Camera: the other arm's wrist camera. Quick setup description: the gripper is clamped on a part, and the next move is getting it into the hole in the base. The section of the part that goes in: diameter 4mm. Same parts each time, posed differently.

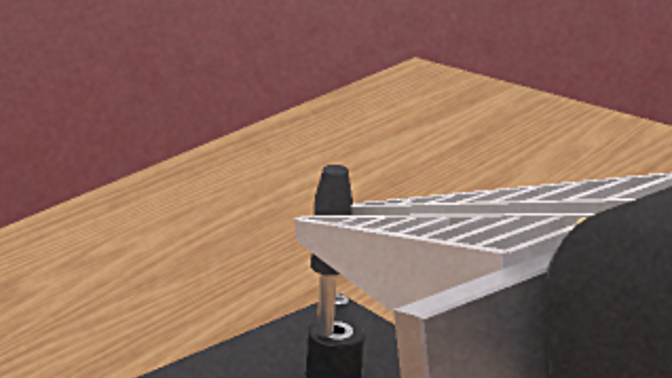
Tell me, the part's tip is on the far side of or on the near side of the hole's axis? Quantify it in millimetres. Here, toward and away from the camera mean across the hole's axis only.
near side, 2 mm
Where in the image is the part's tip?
[324, 334]
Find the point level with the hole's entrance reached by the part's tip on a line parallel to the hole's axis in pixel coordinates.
[324, 335]
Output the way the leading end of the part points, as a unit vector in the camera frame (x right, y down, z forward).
[0.00, 0.86, 0.52]

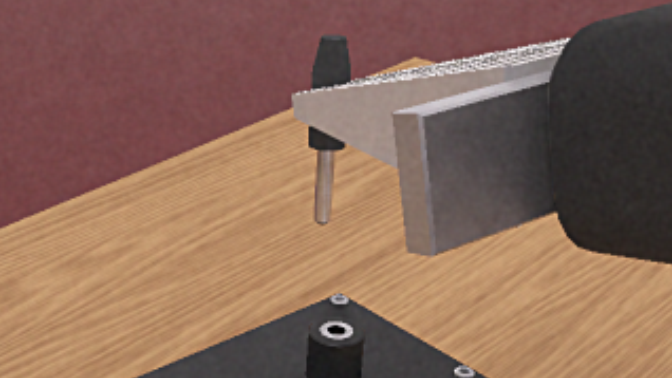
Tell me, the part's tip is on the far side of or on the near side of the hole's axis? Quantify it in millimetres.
far side, 5 mm
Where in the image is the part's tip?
[321, 222]
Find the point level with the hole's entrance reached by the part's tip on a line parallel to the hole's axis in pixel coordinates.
[315, 318]
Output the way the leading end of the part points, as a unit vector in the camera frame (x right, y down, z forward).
[-0.02, 0.91, 0.42]

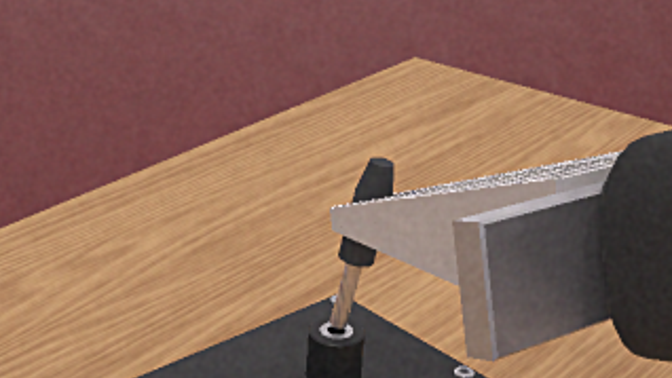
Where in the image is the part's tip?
[337, 326]
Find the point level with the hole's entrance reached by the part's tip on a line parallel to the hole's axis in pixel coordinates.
[337, 330]
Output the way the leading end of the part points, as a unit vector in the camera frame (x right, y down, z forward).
[-0.17, 0.86, 0.49]

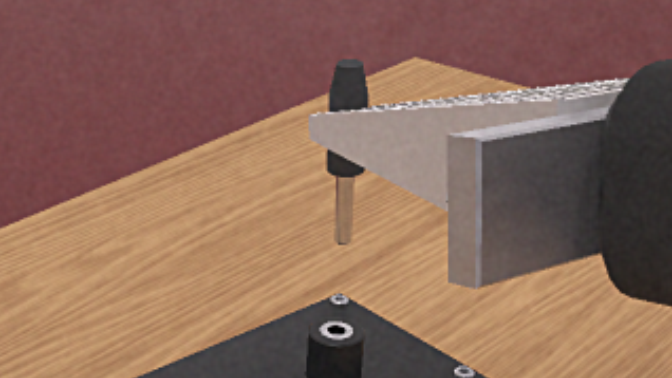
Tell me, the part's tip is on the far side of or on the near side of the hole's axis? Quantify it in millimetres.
0 mm
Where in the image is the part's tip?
[342, 242]
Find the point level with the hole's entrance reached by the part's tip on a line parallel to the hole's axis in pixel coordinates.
[336, 330]
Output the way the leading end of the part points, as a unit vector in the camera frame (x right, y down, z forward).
[0.03, 0.85, 0.53]

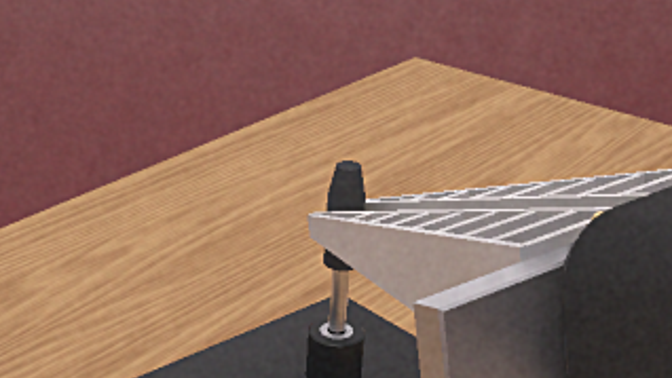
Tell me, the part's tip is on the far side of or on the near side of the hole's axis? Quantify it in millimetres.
0 mm
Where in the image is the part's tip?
[336, 329]
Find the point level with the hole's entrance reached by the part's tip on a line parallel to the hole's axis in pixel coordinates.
[336, 330]
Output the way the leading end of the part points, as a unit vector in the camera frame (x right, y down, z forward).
[0.00, 0.86, 0.52]
